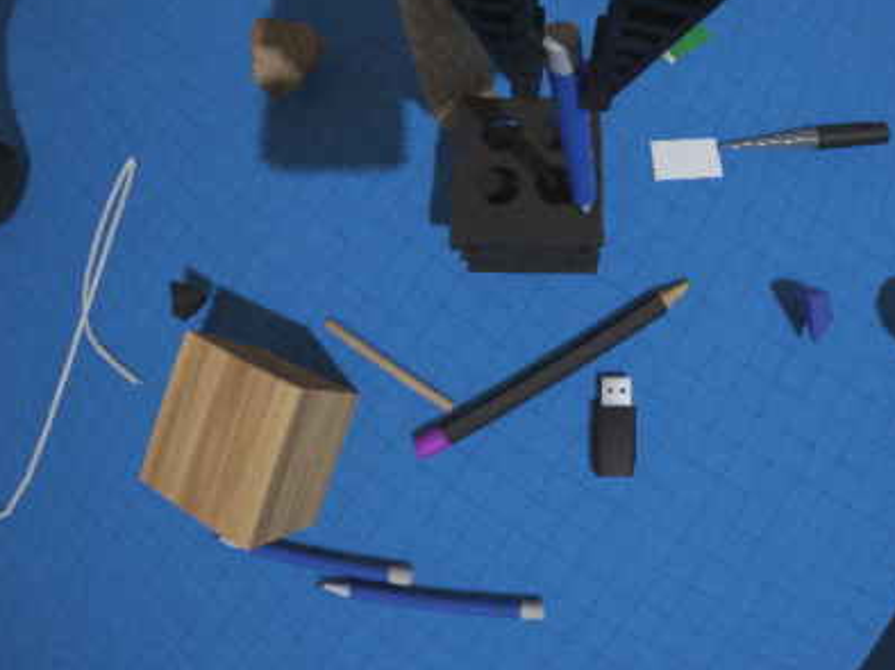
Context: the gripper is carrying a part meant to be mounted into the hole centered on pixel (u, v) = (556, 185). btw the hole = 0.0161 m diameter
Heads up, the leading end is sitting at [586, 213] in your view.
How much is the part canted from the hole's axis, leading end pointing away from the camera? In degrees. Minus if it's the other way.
-2
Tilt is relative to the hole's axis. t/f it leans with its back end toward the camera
false
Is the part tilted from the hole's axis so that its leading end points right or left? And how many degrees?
right, 5°
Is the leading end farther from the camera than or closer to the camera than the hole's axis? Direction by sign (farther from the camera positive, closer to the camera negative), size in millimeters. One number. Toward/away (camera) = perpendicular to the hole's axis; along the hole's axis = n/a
-11.7
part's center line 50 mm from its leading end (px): [577, 148]
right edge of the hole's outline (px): [578, 185]
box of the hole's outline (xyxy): [535, 165, 578, 205]
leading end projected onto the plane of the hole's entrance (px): [585, 215]
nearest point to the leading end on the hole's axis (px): [556, 182]
